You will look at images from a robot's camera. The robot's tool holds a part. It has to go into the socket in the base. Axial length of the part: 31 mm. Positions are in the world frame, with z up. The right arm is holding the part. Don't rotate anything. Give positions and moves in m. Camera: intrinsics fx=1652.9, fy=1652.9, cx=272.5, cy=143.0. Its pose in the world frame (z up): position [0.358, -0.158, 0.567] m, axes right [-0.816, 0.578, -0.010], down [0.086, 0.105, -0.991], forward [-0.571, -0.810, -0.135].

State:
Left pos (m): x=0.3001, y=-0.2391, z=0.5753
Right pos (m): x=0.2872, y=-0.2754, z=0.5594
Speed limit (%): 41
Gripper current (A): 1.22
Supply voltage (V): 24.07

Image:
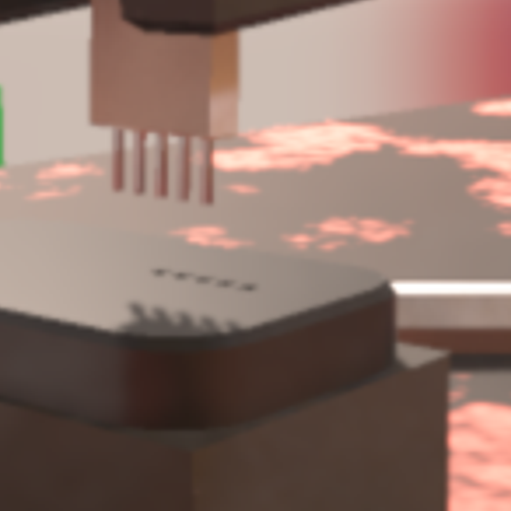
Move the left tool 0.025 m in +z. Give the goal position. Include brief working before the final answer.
Now at x=0.3001, y=-0.2391, z=0.5753
Move by x=0.0000, y=0.0000, z=0.0250
x: 0.3001 + 0.0000 = 0.3001
y: -0.2391 + 0.0000 = -0.2391
z: 0.5753 + 0.0250 = 0.6003
Answer: x=0.3001, y=-0.2391, z=0.6003
